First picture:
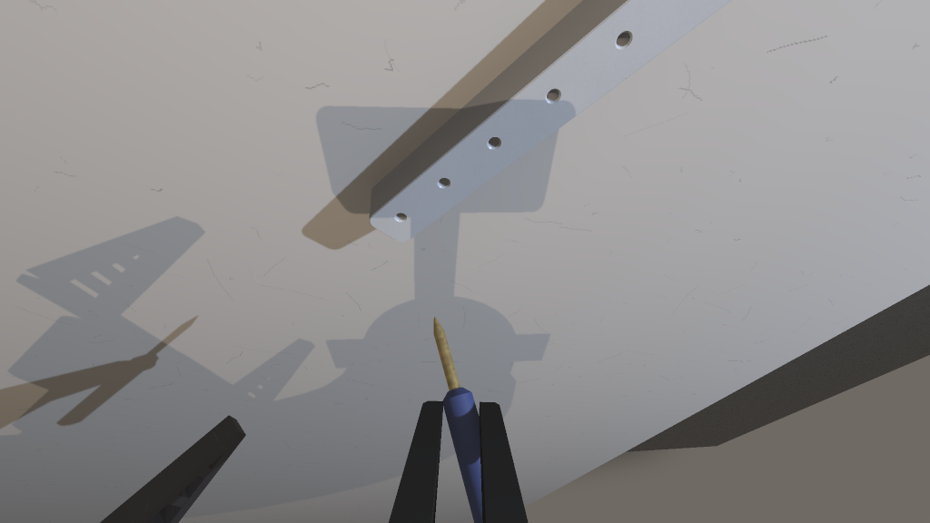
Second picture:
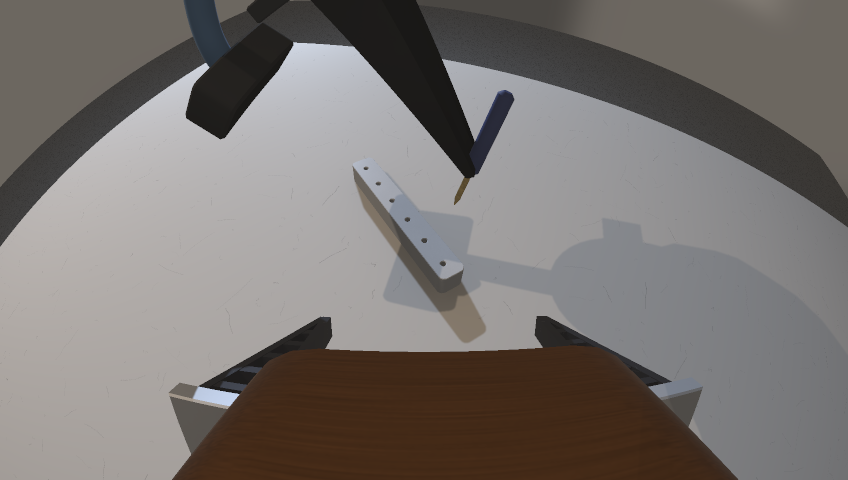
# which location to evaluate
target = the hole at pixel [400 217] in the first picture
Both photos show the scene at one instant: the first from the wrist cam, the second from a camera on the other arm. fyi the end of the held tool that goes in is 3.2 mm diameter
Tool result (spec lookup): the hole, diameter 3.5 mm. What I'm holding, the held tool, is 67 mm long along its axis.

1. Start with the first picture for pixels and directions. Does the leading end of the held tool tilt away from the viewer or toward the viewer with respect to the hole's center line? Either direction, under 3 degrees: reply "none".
Toward
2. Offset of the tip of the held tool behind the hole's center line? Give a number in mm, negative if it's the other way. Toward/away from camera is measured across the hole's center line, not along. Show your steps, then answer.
The first picture: leading end at (434, 316), hole at (400, 217)
The second picture: leading end at (454, 204), hole at (443, 263)
Let g be the gap along the axis, d the offset away from the first picture's camera, and s the offset to the right in the first picture
s ≈ 9.7 mm
In the first picture it looks 28.7 mm out along the axis: 0.69 g + 0.73 d - 0.04 s = 28.7
In the second picture it looks 1.7 mm across the axis (right is positive): 1.0 d + 0.08 s = 1.7
Solving: g = 41.2 mm, d = 0.9 mm
=> 0.9
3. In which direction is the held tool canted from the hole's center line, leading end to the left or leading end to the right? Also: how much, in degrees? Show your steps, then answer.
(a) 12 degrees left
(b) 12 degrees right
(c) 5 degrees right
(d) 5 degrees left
Leading end at (434, 316)
30 mm back along its center line: (464, 423)
If it were straight, that would be at (441, 422)
The difference has a component of 24.8 px to the right
At about 3.95 px/mm, that's 24.8 / 3.95 = 6.3 mm
Its back end leans asin(6.3 / 30) = 12° that way, so its leading end points to the left
=> a
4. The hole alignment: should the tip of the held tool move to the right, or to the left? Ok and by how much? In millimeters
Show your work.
Leading end at (434, 316), hole at (400, 217)
Gap along the axis ≈ 41.3 mm
Pushed straight in, it lands at (428, 218)
Its miss has a component of 27.3 px to the right
Scale that way ≈ 2.82 px/mm
Offset = 27.3 / 2.82 = 9.7 mm
=> Left, 9.7 mm
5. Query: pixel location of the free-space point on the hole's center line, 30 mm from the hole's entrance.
(400, 285)
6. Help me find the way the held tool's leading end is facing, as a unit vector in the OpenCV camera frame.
[-0.29, -0.87, 0.39]
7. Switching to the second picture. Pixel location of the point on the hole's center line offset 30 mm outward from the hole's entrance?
(447, 231)
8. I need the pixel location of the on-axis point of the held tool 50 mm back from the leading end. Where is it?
(492, 124)
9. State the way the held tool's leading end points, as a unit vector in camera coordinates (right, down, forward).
[-0.32, 0.71, 0.63]
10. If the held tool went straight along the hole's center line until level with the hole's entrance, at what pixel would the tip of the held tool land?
(447, 251)
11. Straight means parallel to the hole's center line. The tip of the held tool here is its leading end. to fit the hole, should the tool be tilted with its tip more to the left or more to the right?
right
